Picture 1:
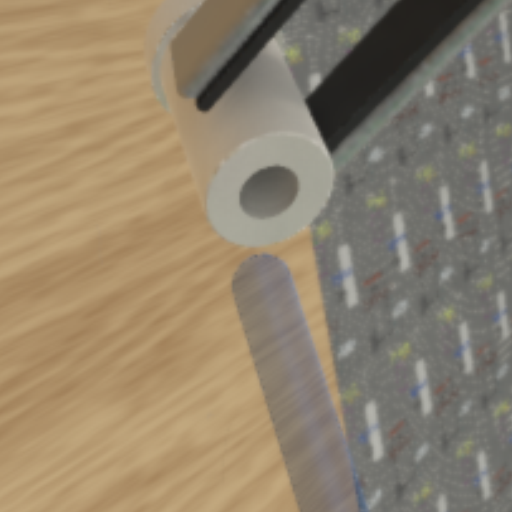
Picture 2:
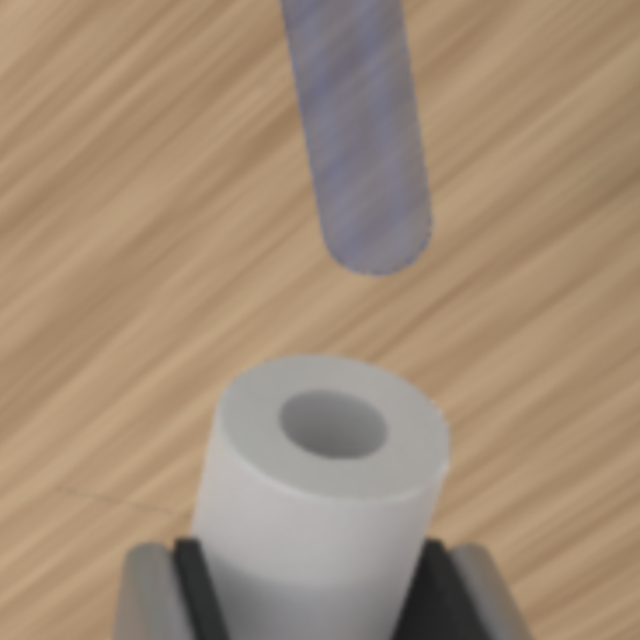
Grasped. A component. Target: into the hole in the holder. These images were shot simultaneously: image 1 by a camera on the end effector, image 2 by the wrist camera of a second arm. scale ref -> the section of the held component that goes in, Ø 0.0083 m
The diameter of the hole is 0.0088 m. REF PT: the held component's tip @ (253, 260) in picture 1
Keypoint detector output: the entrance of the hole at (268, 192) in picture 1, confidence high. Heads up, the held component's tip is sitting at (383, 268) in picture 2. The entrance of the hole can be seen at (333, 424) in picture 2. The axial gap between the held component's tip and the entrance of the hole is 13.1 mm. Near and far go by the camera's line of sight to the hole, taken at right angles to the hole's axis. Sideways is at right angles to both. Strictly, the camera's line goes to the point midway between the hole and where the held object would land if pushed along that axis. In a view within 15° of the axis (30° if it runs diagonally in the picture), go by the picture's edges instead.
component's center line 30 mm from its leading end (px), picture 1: (311, 441)

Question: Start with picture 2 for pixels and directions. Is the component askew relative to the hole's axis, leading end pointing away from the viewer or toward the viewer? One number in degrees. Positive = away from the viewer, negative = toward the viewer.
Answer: -6

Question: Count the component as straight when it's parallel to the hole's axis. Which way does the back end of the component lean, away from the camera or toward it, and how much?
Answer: Away from the camera, 6 degrees.
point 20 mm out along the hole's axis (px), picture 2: (384, 234)
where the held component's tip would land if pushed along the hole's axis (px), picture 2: (350, 388)

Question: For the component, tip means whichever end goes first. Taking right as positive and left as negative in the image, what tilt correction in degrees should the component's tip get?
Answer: -20°

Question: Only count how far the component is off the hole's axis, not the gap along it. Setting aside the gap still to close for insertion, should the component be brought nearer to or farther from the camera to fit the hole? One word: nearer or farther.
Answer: nearer

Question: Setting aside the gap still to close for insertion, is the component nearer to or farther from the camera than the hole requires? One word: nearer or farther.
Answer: farther
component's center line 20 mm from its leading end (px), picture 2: (346, 41)
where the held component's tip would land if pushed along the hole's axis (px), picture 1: (235, 209)
